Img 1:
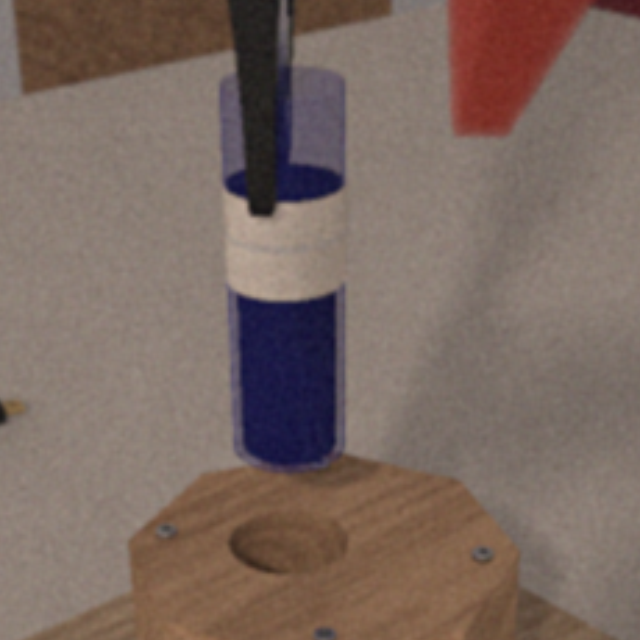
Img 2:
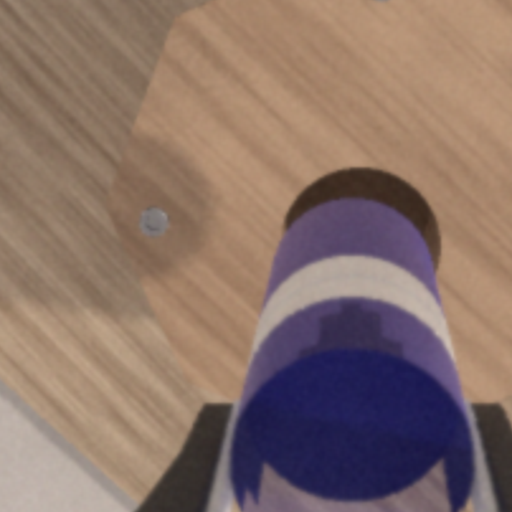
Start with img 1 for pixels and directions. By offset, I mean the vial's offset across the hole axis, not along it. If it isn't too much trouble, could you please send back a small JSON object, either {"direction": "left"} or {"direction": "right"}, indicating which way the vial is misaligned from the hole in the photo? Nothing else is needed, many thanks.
{"direction": "right"}

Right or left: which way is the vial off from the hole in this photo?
It's off to the right.

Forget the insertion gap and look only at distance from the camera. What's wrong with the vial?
Too far from the camera.

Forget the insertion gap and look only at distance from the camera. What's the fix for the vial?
Move it toward the camera.

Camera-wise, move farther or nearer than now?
Nearer
